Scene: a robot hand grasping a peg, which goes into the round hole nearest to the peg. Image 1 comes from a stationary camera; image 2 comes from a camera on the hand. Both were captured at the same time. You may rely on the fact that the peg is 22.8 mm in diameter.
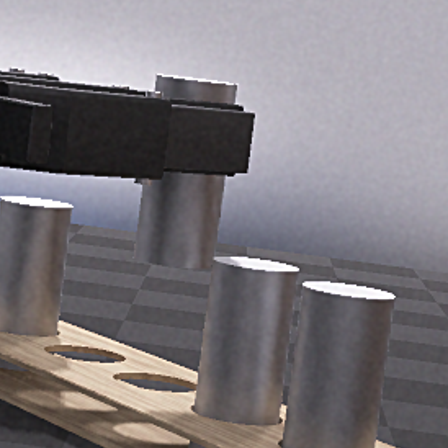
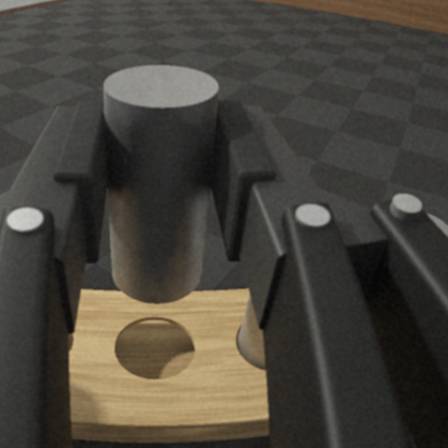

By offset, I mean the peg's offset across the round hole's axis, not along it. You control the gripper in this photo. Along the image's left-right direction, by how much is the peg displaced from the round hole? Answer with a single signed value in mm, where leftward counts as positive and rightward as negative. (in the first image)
-0.6 mm
